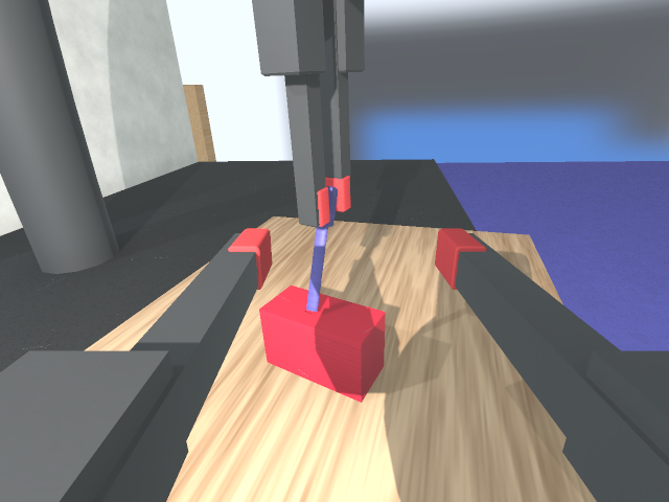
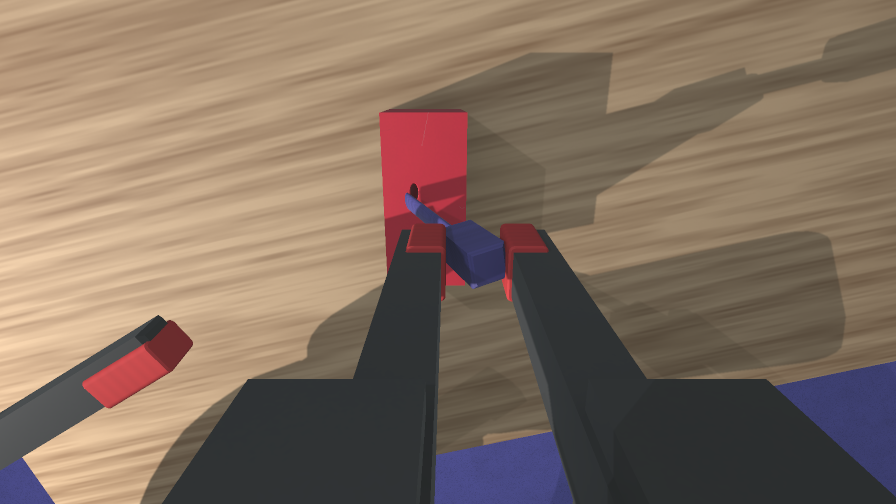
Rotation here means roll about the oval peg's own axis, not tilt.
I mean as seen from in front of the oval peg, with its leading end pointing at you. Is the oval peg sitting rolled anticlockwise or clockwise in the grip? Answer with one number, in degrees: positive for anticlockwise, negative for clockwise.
-11
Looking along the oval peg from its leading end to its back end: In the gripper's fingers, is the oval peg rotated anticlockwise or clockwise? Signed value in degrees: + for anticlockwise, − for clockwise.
-11
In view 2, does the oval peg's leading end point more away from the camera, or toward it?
Away
